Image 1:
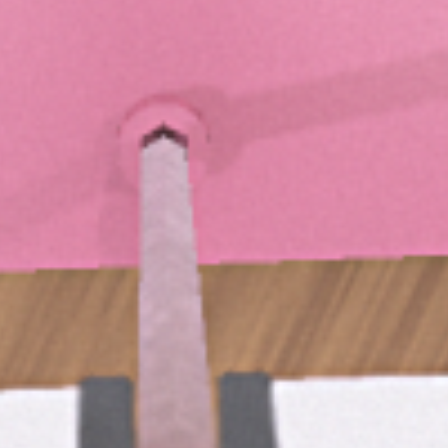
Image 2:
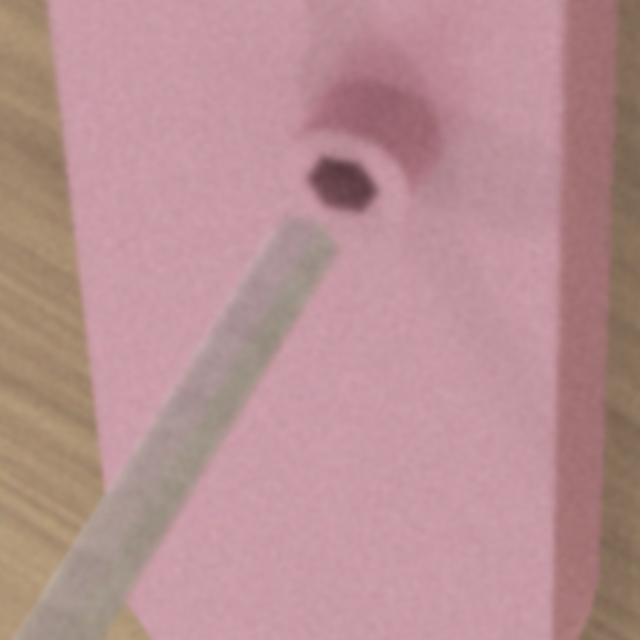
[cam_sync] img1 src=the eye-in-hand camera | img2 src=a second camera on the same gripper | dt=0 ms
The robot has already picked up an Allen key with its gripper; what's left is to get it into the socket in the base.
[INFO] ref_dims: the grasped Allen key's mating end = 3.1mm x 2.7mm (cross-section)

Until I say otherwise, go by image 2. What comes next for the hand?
It's lined up and straight, so slide it straight in.
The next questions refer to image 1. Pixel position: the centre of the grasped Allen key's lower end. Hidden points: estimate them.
(164, 161)
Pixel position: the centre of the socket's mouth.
(164, 151)
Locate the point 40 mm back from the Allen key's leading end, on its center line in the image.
(172, 359)
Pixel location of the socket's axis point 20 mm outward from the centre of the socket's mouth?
(165, 225)
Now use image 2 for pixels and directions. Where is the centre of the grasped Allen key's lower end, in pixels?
(306, 239)
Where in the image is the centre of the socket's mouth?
(342, 185)
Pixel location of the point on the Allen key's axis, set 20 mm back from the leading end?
(111, 553)
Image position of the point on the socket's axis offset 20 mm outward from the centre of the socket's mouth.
(153, 491)
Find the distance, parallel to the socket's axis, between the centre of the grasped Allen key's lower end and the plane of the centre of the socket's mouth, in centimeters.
0.4 cm
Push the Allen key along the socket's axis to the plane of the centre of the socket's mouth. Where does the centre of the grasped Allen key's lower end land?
(340, 184)
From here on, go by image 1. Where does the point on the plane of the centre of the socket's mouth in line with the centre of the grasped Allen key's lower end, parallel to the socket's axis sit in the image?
(163, 149)
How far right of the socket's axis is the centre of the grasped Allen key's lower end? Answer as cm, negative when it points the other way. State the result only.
0.0
